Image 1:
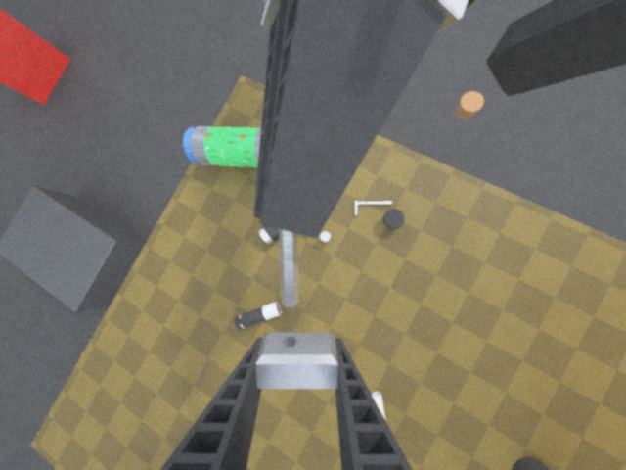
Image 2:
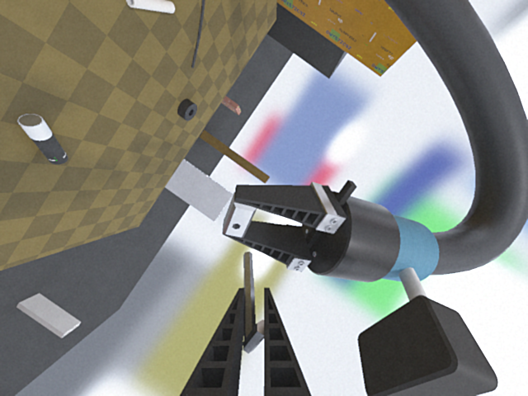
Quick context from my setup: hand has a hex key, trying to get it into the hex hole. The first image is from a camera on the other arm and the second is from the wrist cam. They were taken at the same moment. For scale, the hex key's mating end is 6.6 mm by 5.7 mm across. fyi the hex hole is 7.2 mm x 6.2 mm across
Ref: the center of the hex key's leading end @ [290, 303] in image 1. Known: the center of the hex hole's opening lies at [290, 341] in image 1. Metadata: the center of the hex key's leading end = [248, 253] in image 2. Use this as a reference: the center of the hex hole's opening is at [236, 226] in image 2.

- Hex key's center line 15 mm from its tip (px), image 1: [289, 267]
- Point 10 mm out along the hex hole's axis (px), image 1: [289, 323]
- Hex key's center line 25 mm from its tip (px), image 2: [248, 287]
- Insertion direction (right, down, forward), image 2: [-0.09, -0.61, 0.79]
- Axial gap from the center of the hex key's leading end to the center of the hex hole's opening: 25.9 mm
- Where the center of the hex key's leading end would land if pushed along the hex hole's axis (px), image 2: [247, 227]
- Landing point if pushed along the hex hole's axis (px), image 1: [291, 356]
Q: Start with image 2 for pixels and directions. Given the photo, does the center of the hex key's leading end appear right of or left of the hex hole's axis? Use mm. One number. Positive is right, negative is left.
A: 8.6
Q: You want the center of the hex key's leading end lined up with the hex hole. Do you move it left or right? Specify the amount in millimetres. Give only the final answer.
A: 8.6 mm left
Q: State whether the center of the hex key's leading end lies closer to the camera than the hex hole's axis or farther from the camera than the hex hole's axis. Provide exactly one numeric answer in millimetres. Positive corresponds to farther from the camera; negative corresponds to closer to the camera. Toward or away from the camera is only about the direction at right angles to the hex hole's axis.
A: 1.3
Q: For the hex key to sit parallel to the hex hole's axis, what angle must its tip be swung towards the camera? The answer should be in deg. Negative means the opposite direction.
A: 0
